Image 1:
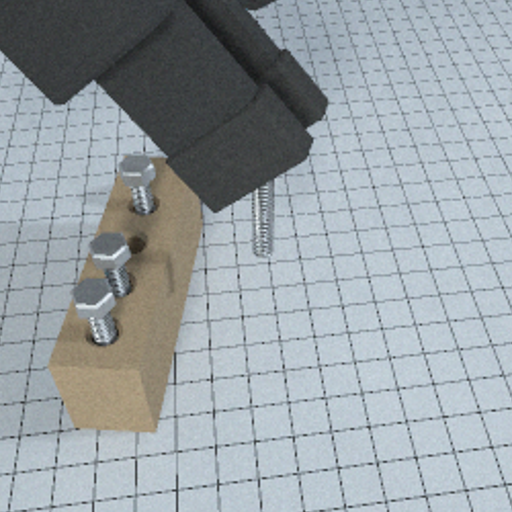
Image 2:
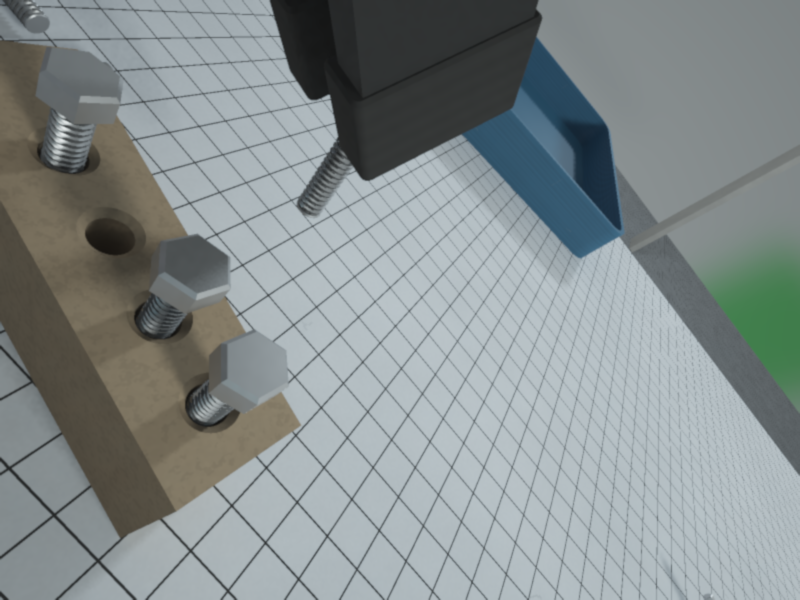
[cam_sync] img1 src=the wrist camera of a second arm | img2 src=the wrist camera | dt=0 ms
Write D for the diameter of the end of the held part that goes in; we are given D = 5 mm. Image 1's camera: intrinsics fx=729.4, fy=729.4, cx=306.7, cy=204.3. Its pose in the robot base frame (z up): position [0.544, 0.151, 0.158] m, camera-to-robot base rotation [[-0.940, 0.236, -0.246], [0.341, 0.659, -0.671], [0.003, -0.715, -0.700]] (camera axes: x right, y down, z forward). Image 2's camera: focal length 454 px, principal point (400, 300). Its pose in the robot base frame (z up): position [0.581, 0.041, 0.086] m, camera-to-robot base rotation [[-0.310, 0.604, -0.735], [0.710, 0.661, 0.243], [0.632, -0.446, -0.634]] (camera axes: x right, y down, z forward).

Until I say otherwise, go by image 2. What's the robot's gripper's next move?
Swing the held part's upper end 5° right and 6° closer to the camera, pivoting on its tip. Move the held part 21 mm left and 25 mm closer to the camera. Then guide it straight in.
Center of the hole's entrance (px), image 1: (132, 242)
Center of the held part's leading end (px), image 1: (263, 252)
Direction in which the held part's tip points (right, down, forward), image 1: [-0.04, 0.80, 0.60]
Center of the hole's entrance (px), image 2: (112, 232)
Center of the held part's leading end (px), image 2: (307, 209)
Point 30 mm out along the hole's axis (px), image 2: (187, 57)
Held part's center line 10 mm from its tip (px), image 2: (333, 169)
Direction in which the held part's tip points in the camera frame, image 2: [-0.57, 0.56, 0.60]
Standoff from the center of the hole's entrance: 2 mm
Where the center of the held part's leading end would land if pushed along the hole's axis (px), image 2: (301, 215)
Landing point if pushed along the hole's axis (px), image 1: (263, 258)
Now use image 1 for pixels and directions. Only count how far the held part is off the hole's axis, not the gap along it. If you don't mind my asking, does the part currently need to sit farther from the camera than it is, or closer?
farther
